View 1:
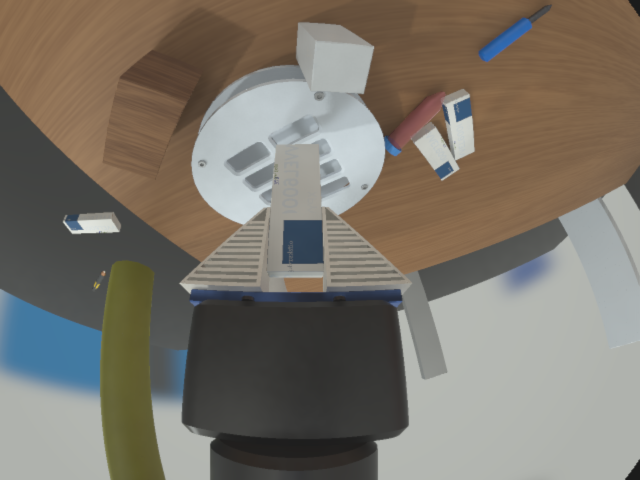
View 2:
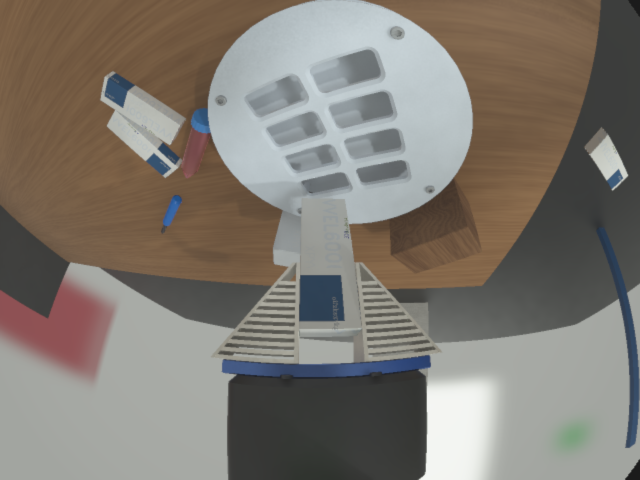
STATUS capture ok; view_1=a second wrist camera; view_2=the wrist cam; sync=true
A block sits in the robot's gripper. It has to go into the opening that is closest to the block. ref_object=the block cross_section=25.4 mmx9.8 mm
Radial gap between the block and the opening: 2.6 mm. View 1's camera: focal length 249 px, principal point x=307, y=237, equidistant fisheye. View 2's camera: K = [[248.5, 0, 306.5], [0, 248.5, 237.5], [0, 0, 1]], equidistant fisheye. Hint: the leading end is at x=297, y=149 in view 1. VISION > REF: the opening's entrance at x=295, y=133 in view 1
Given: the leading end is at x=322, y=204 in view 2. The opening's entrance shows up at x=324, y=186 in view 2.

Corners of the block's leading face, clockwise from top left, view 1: x=275, y=144, x=318, y=143, x=318, y=154, x=277, y=155
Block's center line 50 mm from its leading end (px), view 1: x=296, y=221
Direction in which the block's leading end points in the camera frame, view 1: [-0.01, -0.91, 0.41]
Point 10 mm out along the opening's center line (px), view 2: x=323, y=198
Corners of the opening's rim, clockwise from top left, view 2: x=298, y=183, x=343, y=173, x=351, y=190, x=308, y=198
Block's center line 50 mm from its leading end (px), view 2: x=327, y=277
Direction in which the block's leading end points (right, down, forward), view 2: [0.00, -0.77, 0.64]
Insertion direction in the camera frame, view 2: [0.15, -0.83, 0.53]
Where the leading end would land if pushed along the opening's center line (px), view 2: x=325, y=185
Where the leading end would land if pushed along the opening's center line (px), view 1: x=294, y=135
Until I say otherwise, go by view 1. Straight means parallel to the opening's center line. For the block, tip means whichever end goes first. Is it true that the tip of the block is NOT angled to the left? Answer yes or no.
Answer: yes
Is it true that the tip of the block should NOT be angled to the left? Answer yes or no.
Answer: no
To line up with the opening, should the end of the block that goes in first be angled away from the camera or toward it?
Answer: away
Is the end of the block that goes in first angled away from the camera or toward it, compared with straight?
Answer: toward
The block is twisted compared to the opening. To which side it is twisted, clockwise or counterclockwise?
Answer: Clockwise
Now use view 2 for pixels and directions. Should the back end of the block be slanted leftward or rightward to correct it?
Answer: It should be slanted leftward.
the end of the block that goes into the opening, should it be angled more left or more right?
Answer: right
